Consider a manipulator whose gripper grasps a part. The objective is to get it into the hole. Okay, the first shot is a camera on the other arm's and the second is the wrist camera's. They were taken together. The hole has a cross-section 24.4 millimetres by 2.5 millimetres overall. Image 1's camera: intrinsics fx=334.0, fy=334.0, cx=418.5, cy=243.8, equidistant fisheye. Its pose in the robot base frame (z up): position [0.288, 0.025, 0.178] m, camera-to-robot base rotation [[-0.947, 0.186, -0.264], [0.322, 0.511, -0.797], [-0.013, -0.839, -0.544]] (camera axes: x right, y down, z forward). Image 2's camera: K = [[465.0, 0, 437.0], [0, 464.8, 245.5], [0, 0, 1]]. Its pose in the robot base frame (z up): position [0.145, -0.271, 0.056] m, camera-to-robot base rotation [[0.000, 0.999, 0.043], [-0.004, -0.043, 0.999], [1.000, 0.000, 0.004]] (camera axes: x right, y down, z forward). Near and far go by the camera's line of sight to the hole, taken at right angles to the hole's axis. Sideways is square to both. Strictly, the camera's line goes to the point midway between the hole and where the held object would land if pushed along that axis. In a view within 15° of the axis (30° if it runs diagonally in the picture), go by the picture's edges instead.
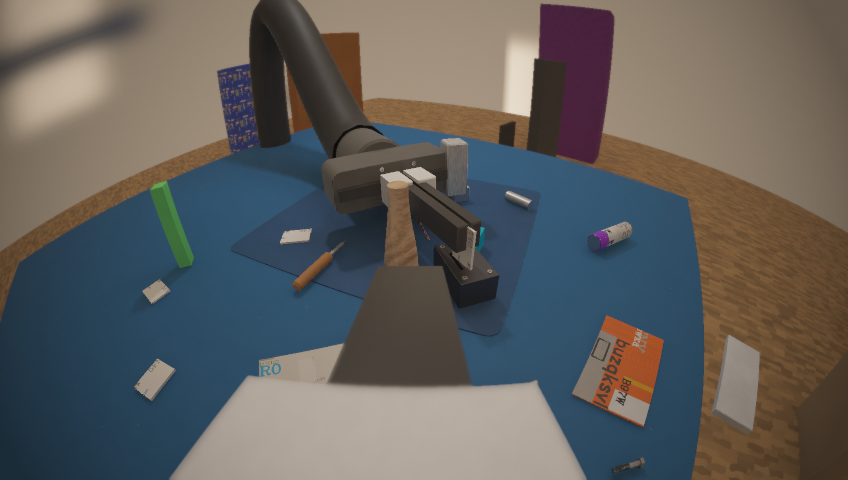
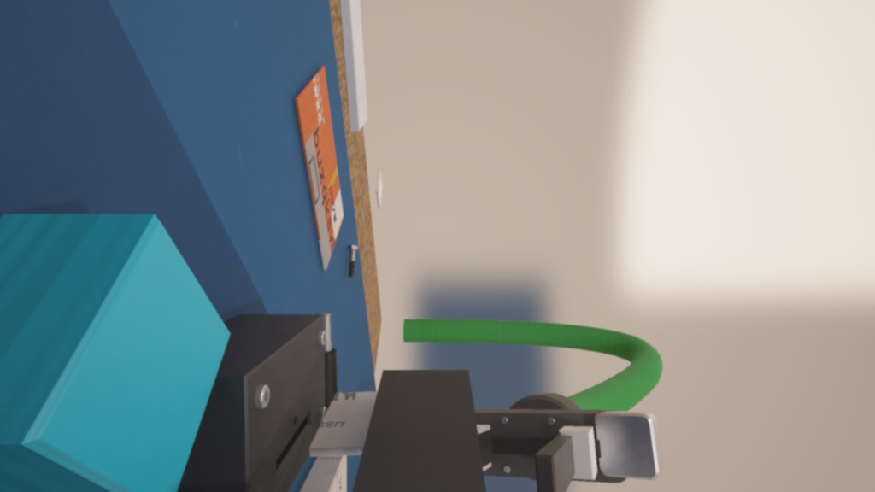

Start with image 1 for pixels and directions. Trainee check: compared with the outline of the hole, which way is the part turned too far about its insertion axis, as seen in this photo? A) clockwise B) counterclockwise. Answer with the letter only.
B
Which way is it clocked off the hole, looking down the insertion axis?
Counterclockwise
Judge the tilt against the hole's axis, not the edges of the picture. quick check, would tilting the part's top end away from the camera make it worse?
yes
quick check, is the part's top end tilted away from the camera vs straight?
yes
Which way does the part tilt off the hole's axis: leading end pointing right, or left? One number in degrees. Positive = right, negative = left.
-1
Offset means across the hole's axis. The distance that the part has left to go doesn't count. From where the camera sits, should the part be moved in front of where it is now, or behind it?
behind
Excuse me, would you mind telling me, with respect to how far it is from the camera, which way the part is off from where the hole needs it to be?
Too near the camera
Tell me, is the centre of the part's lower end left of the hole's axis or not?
no
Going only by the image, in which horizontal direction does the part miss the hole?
Rightward
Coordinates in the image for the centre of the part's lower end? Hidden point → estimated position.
(461, 262)
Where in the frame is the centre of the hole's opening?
(456, 260)
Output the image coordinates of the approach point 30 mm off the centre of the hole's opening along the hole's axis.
(458, 227)
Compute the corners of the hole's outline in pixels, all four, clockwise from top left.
(448, 252), (451, 252), (464, 268), (461, 269)
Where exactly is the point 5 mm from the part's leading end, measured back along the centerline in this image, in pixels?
(462, 257)
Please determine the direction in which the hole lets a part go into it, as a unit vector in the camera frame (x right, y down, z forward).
[0.01, 0.84, 0.54]
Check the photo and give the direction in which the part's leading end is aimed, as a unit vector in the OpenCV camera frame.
[-0.01, 0.87, 0.49]
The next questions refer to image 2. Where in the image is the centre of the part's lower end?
(323, 421)
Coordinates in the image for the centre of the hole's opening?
(295, 440)
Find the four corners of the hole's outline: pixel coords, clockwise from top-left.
(310, 413), (310, 423), (277, 474), (277, 462)
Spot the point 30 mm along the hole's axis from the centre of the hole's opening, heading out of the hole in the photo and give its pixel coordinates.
(428, 440)
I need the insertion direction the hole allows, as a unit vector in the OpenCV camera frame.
[-1.00, 0.00, 0.00]
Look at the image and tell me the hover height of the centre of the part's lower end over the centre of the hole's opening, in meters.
0.004
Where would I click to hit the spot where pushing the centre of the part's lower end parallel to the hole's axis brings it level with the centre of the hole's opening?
(306, 421)
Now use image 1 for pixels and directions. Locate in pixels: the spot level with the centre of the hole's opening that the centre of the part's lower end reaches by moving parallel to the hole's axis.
(461, 267)
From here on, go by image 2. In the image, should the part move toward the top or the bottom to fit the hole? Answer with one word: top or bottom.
bottom
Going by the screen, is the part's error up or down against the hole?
The error is up on the screen.
